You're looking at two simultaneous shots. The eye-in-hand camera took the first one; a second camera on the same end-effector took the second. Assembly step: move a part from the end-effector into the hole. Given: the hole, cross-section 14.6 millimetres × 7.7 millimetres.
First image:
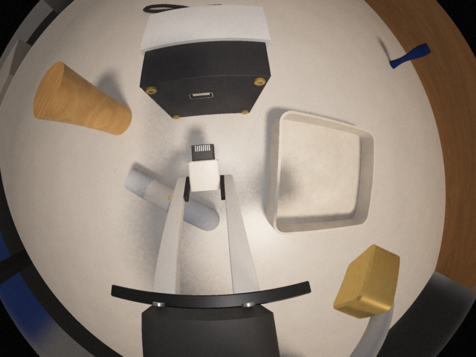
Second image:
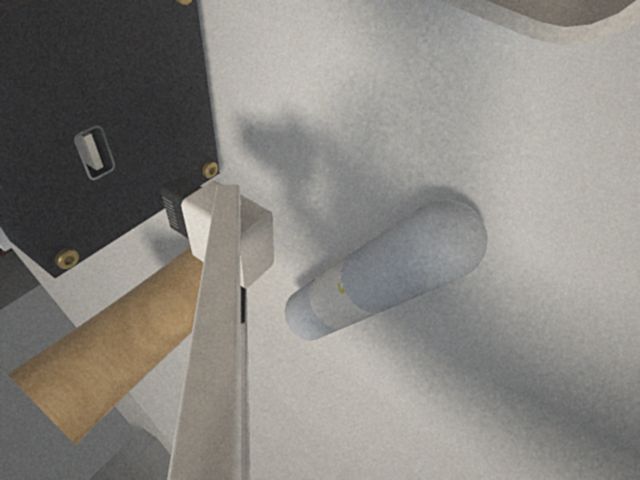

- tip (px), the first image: [202, 145]
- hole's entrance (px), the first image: [201, 95]
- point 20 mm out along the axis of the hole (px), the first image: [201, 123]
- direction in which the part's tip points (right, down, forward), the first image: [-0.07, -0.99, -0.09]
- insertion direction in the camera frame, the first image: [-0.06, -0.99, -0.09]
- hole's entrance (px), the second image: [95, 153]
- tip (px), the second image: [176, 202]
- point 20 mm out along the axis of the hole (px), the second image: [140, 180]
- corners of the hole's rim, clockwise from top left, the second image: [75, 137], [99, 126], [114, 167], [91, 179]
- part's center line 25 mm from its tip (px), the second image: [247, 244]
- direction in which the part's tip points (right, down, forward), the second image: [-0.81, -0.44, 0.38]
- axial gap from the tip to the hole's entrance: 35 mm
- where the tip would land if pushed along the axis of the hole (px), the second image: [95, 153]
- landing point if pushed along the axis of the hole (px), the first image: [201, 95]
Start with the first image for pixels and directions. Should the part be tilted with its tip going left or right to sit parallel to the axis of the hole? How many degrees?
0°
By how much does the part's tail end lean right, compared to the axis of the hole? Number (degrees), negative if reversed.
0
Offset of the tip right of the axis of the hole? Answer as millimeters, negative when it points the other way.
0
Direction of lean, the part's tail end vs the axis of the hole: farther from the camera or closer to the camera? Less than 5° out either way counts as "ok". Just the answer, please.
ok
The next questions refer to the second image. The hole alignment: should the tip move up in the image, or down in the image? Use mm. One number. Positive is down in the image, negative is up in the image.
0
